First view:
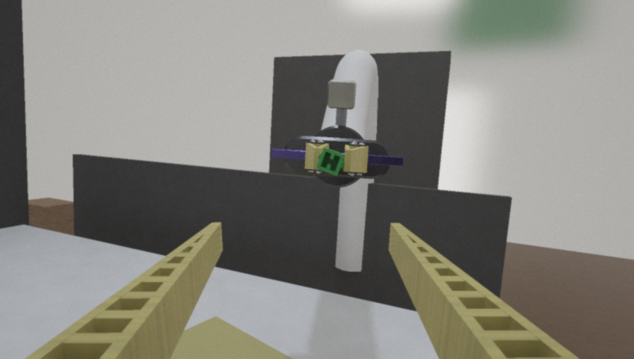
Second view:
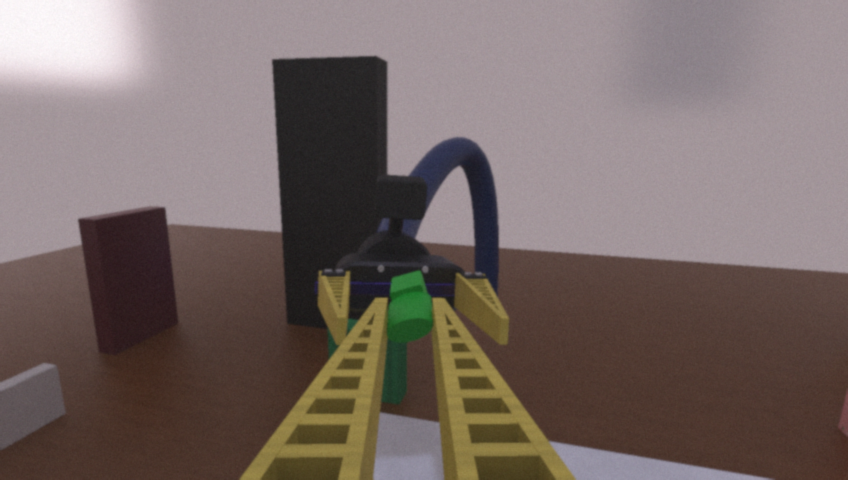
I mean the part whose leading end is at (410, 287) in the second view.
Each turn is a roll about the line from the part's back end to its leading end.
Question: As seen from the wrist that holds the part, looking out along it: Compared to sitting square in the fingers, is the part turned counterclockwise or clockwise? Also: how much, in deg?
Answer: counterclockwise, 16 deg

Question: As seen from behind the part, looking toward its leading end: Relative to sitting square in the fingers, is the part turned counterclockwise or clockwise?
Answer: counterclockwise

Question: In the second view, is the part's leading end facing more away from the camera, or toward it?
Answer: away
